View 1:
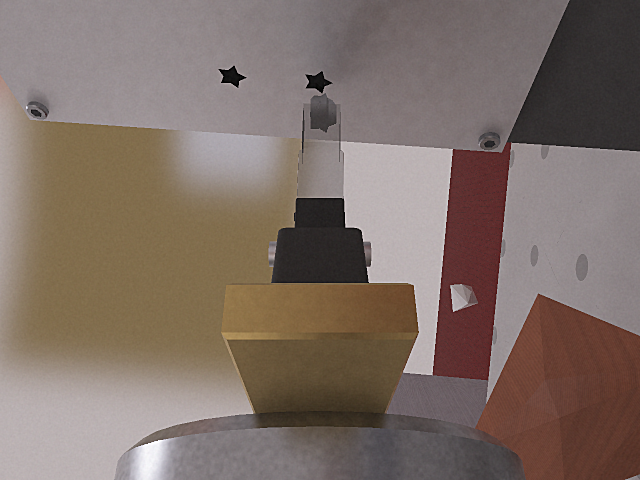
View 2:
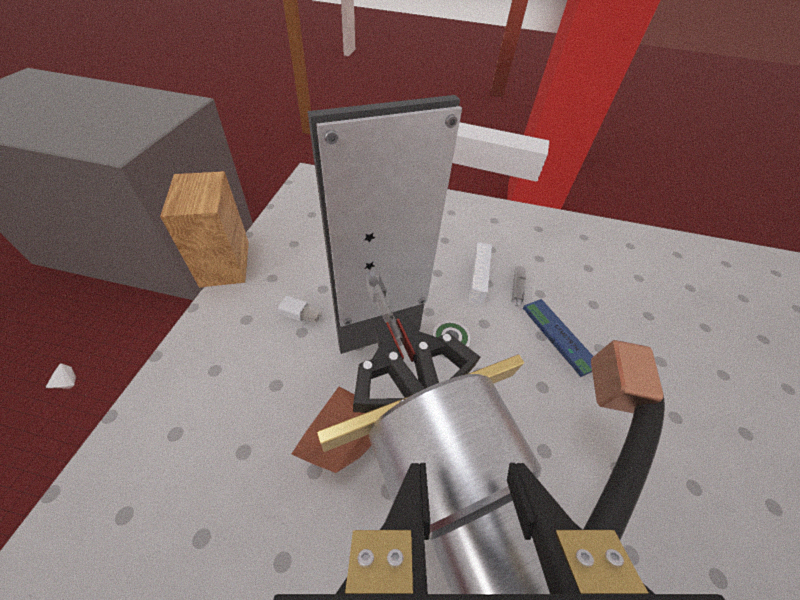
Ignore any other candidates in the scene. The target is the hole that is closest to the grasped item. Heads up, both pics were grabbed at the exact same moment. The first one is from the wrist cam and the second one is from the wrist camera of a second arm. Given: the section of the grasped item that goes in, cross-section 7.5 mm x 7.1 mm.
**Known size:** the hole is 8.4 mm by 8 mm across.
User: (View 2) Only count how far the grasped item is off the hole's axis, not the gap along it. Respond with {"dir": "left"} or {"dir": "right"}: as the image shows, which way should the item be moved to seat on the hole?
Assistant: {"dir": "right"}
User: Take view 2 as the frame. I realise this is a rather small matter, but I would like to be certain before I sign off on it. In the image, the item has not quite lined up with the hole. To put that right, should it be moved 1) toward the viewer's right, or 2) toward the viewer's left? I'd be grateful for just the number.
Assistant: 1
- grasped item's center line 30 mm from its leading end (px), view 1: [320, 185]
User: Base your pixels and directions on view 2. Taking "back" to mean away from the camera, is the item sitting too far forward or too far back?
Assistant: too far back
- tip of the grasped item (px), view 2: [369, 273]
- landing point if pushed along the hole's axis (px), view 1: [324, 87]
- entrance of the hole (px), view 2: [369, 266]
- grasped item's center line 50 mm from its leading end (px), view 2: [396, 336]
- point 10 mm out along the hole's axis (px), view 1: [314, 107]
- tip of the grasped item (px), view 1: [322, 99]
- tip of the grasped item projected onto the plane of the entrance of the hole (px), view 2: [367, 268]
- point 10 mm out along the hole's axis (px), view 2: [374, 276]
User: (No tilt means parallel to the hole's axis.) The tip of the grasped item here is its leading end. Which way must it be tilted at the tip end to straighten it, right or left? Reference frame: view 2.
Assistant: left
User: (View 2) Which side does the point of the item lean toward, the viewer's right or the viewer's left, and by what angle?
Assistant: The viewer's right, 1.5°
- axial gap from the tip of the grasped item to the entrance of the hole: 5 mm
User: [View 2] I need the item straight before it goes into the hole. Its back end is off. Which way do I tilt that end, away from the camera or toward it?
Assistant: Toward the camera.
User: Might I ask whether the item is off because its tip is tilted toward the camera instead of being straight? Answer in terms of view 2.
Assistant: Yes
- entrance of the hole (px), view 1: [317, 82]
